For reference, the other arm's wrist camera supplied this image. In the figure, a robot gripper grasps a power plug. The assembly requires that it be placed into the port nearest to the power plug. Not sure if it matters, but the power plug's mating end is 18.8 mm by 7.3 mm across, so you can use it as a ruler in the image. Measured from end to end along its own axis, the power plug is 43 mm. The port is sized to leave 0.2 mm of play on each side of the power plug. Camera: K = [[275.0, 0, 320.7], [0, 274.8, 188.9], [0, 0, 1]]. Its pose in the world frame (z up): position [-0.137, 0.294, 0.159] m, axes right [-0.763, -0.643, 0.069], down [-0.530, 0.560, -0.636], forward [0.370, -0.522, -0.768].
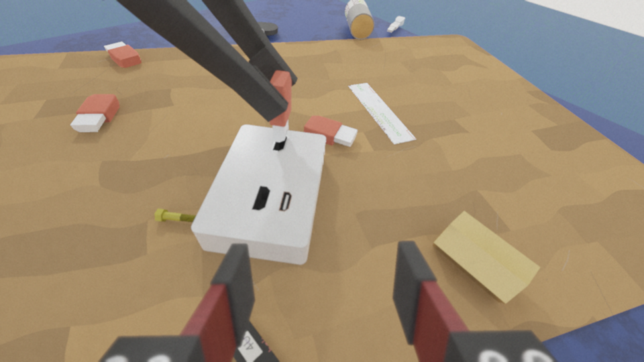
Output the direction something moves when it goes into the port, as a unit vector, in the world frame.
[0.00, 0.00, -1.00]
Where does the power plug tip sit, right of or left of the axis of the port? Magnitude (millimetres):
right, 1 mm
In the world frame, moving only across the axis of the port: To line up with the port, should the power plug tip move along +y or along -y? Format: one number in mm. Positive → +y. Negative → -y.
+3
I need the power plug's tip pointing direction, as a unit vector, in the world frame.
[0.00, 0.02, -1.00]
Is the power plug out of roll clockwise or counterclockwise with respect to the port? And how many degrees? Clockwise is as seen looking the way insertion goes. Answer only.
clockwise, 0.6°
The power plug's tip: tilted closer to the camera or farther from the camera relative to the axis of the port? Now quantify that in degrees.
closer, 0.7°
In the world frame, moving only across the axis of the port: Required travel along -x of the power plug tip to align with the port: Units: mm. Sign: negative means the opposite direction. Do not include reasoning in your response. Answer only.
+2
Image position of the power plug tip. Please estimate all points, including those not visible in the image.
(281, 134)
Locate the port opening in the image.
(280, 142)
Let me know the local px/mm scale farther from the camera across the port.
0.9
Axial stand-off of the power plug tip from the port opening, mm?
5 mm
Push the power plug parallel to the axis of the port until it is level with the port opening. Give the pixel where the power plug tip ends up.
(281, 139)
